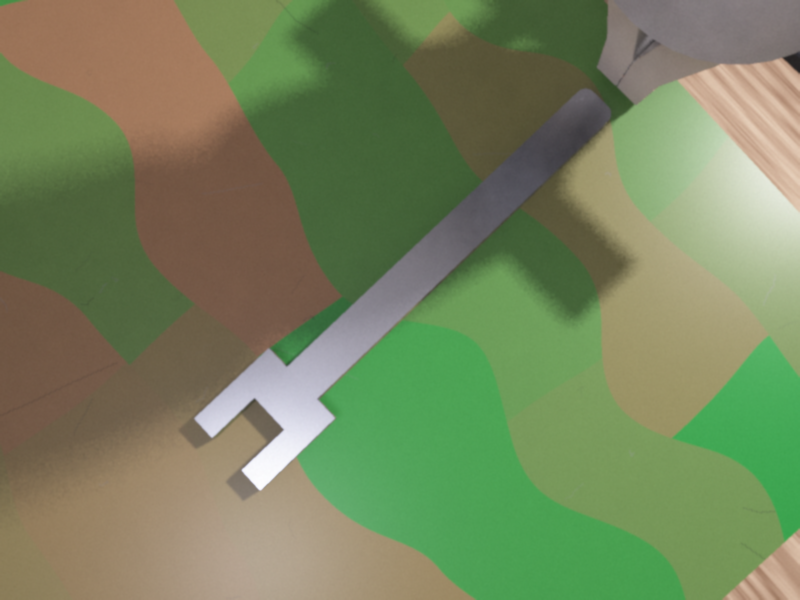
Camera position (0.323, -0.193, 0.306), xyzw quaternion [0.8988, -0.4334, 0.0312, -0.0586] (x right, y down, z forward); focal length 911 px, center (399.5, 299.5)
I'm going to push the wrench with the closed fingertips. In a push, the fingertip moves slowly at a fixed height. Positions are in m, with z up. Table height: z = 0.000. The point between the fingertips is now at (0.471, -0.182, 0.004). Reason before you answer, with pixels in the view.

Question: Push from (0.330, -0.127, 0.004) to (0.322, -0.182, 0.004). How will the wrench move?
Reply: Center of mass: (401, 290)
Path: (254, 282) to (368, 402)
Looking along the push, its line passes 0.034 m right of the center of mass.
Pushing on the right turns it counterclockwise.
Answer: It slides, and turns counterclockwise by about 20° (seen from above).
